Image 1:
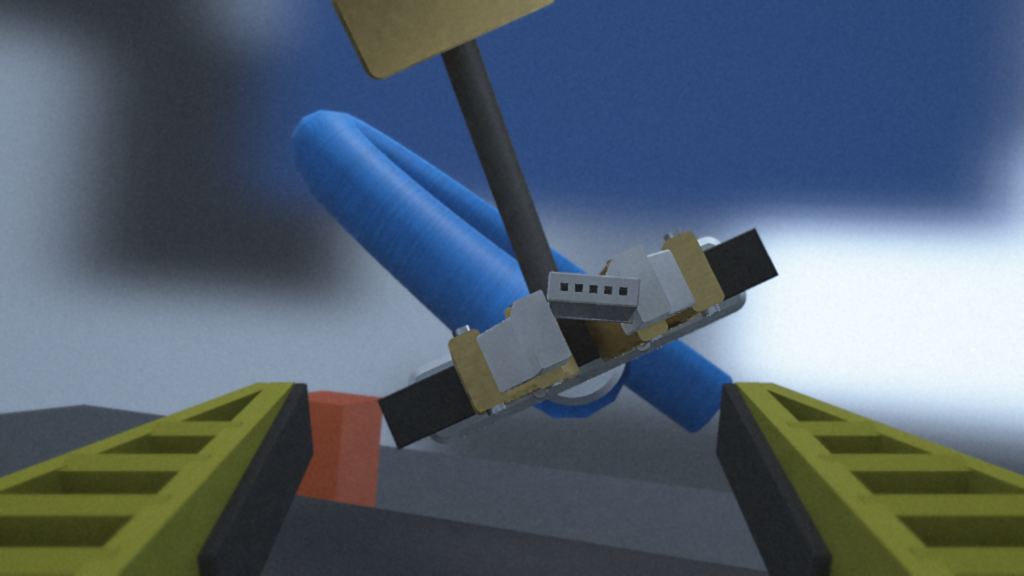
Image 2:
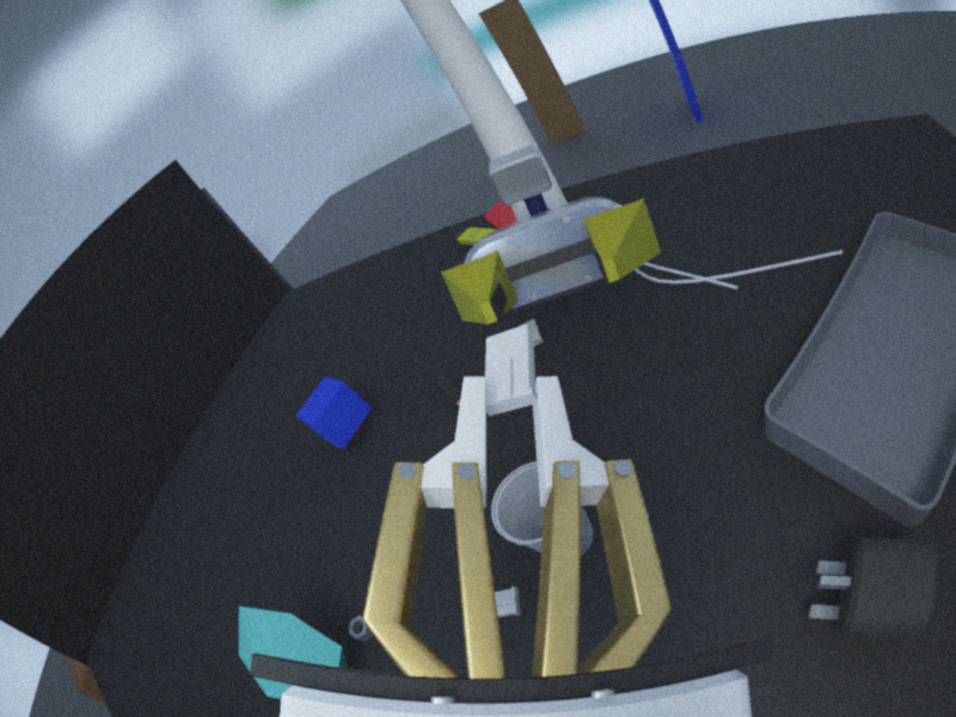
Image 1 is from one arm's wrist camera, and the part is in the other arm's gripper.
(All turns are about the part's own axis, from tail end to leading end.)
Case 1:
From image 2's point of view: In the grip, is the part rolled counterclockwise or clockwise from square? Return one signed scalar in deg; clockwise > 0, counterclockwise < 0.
-29

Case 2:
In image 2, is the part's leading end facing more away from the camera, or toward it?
Away
